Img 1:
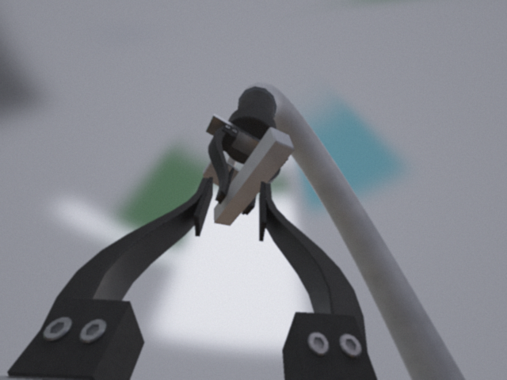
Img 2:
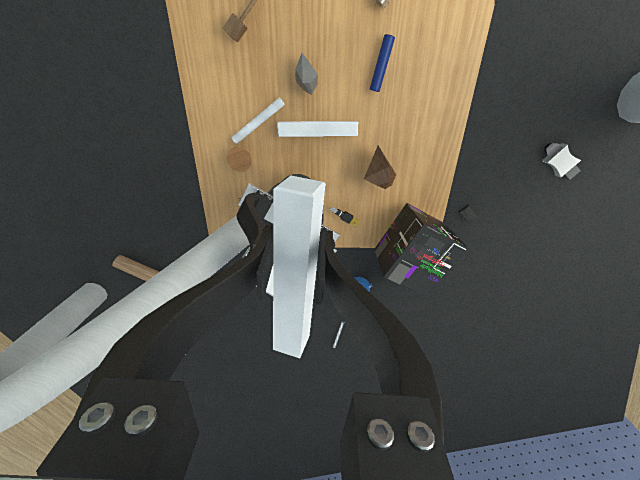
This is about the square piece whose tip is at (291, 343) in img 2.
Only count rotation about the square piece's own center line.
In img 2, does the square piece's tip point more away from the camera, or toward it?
Away

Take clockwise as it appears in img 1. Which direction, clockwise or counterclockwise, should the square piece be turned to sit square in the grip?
Clockwise

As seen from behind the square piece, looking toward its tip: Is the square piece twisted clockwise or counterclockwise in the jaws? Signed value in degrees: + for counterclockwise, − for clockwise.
-16
